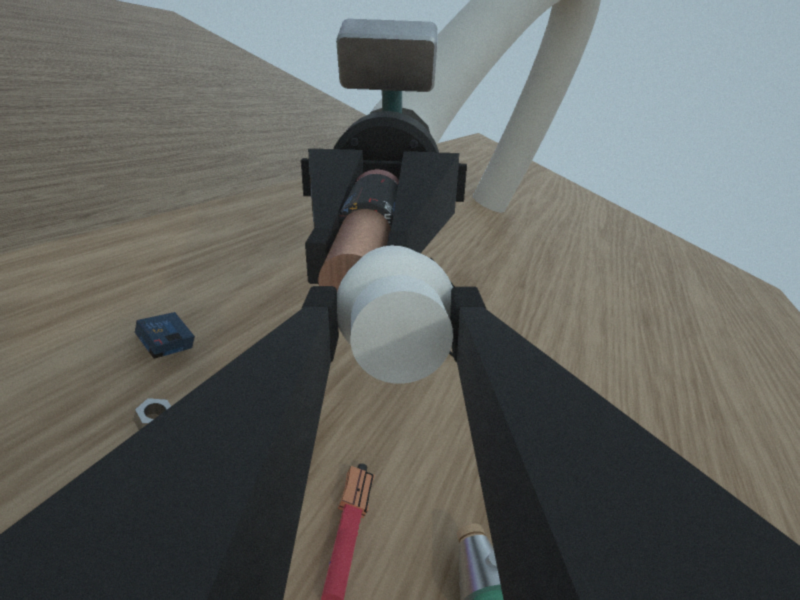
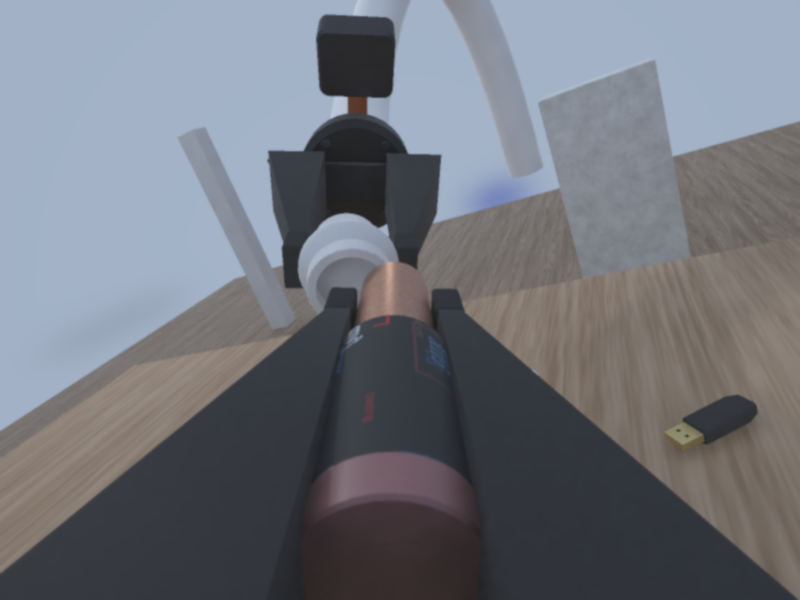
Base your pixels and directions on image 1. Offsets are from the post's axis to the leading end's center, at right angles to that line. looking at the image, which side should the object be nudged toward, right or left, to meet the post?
left
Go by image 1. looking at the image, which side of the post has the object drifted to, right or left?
right
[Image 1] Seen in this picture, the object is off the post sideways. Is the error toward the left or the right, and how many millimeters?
Toward the right, 14.0 mm
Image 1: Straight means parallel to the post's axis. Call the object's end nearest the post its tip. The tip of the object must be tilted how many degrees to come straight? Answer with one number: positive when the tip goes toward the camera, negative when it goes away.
+8.3°
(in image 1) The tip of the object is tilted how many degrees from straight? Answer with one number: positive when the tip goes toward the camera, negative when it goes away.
-8.3°
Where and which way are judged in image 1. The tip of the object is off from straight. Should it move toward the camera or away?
toward
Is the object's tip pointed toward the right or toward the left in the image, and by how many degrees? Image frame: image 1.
Toward the left, 6.2°
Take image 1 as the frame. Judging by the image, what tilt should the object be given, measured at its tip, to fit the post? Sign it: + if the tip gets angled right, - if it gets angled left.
6.2°
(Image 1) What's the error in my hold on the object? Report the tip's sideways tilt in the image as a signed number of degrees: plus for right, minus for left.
-6.2°
